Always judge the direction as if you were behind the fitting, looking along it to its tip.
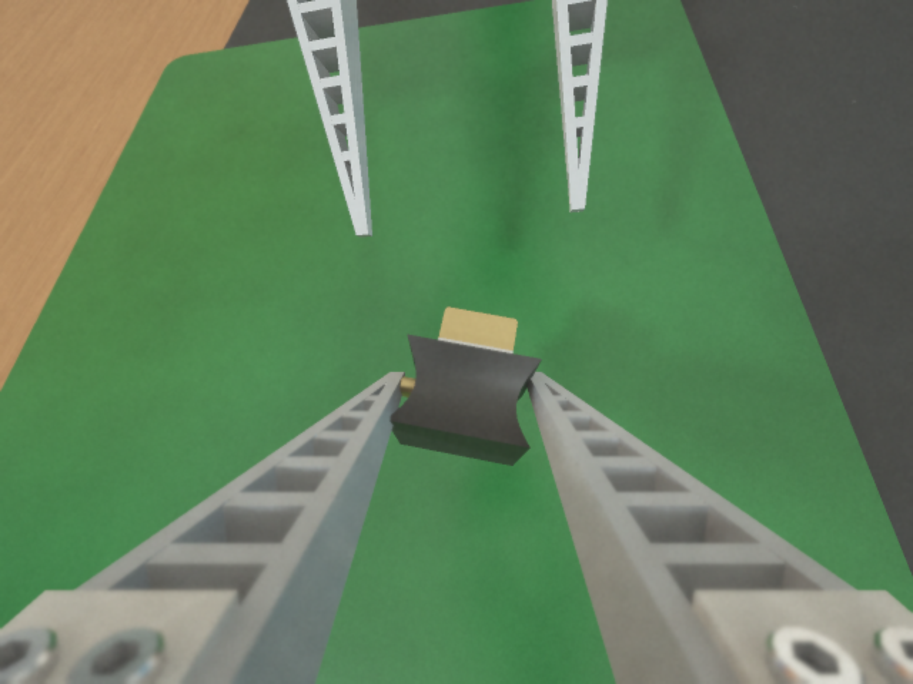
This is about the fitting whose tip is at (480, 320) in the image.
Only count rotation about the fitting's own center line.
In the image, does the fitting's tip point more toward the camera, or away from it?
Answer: away
